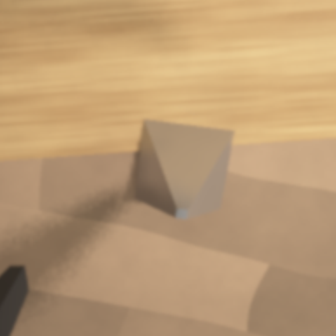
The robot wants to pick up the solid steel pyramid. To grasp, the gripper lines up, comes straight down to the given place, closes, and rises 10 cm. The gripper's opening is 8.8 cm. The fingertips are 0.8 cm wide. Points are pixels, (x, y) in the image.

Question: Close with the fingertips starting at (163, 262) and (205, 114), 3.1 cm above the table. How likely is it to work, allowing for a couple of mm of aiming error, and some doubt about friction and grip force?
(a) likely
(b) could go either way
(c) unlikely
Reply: b
